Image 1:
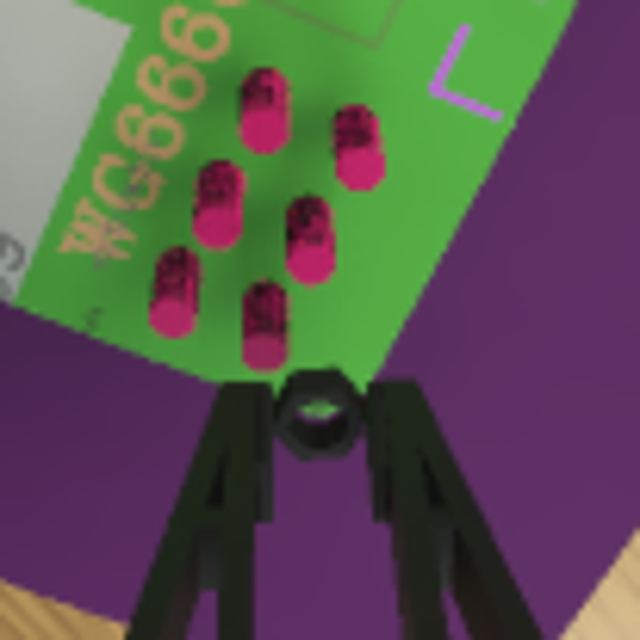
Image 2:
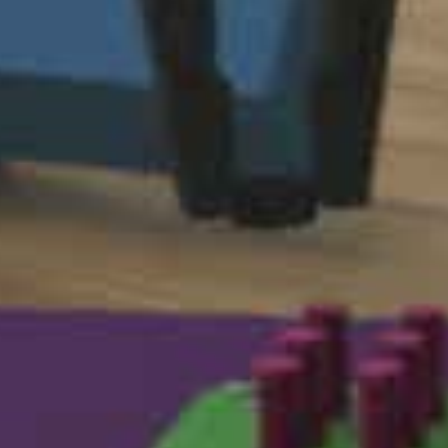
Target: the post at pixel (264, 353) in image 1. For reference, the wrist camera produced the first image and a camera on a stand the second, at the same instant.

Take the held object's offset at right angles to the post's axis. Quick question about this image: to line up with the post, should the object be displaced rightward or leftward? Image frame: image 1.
It should be displaced leftward.
